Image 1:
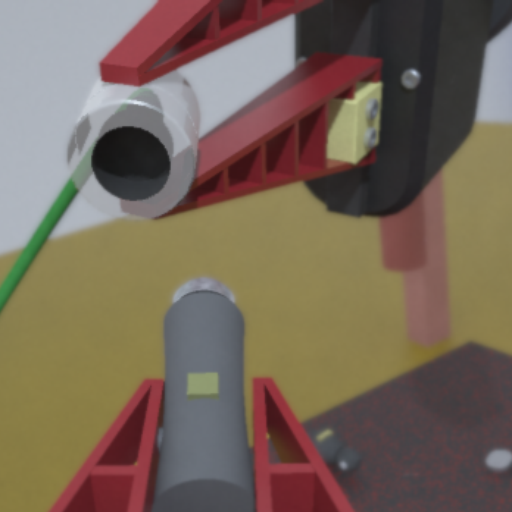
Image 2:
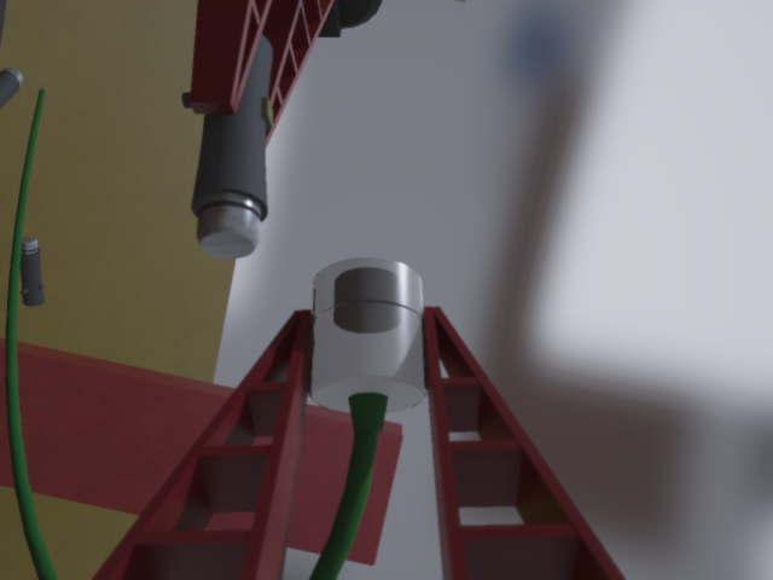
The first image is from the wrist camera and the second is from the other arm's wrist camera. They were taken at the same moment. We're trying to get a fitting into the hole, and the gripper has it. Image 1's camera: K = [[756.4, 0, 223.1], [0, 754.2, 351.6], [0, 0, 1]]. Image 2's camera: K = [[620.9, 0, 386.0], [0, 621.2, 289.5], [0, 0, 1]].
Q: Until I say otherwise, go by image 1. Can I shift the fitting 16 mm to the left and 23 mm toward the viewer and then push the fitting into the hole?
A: Not yet. Tilt the fitting's back end 3 degrees to the left, pivoting on its leading end. Then make that move, and push it straight in.
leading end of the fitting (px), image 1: [203, 299]
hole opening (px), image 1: [130, 164]
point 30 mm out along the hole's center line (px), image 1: [106, 252]
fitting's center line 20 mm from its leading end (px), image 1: [204, 369]
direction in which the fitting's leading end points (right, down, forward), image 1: [-0.03, -0.63, 0.77]
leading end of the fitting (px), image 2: [227, 246]
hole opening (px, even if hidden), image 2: [367, 283]
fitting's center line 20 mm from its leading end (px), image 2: [232, 160]
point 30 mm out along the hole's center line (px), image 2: [367, 165]
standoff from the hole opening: 3 mm
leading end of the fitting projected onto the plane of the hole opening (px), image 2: [226, 260]
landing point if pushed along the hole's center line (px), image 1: [204, 291]
